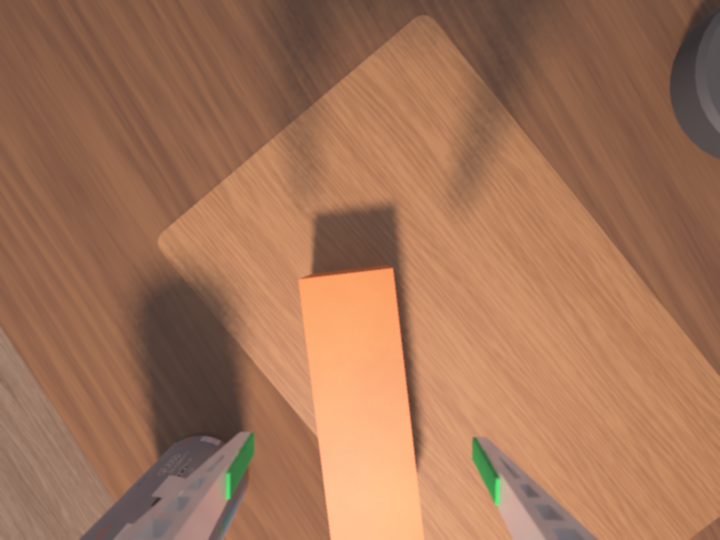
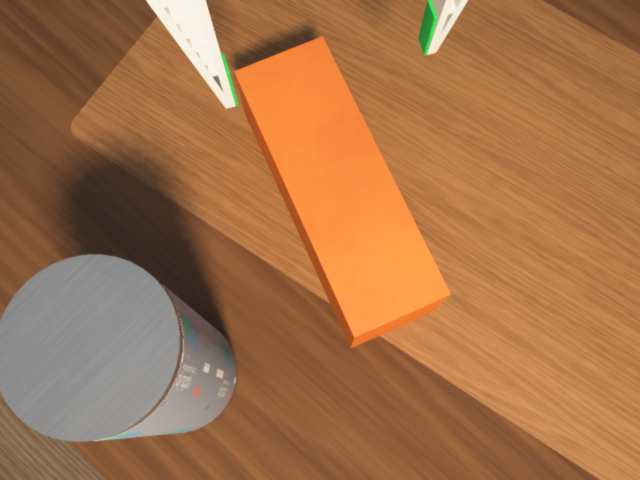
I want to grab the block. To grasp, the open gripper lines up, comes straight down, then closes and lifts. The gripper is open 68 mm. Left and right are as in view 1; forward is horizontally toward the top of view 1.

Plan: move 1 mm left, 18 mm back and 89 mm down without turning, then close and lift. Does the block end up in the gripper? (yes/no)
yes

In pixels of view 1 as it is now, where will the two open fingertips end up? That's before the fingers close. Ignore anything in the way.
(298, 397) and (426, 399)
